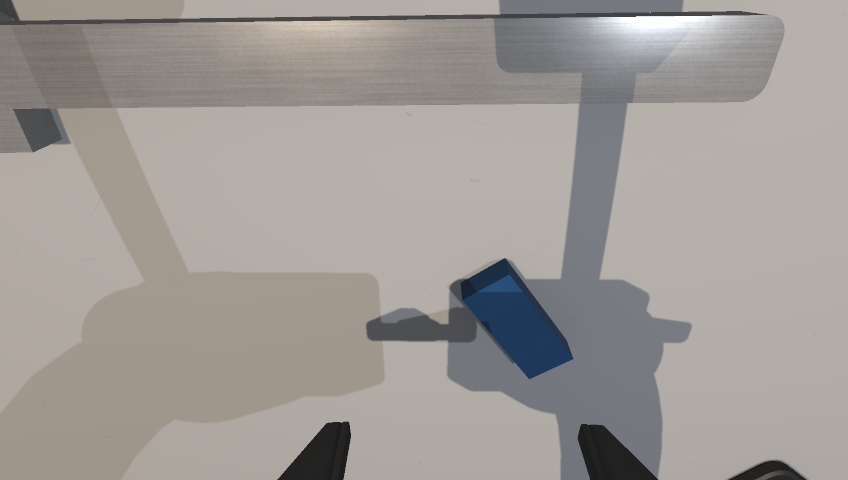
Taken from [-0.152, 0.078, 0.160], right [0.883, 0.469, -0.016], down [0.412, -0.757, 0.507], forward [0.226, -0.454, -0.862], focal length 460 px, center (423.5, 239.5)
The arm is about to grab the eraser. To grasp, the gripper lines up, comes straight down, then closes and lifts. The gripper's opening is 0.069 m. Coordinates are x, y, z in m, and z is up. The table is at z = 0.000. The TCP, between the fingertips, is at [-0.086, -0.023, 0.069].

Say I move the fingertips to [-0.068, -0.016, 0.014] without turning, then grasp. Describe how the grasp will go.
The fingers miss it, and close on air.
